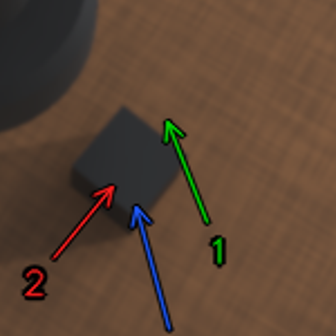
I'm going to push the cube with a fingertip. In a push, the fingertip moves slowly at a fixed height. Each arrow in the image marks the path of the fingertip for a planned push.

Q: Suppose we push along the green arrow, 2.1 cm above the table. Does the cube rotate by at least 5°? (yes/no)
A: yes
